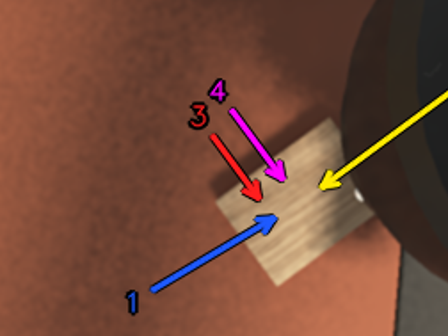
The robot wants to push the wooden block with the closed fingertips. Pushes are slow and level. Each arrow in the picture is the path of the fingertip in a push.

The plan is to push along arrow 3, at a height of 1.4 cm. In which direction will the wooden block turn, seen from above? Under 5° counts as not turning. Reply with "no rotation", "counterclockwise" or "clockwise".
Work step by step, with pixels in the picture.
The push goes from (213, 136) to (258, 197).
In the picture, it goes mostly down.
The center of mass is at (301, 201).
The push's line passes left of the center of mass.
Pushing down, left of the center of mass, turns it counterclockwise.
Answer: counterclockwise
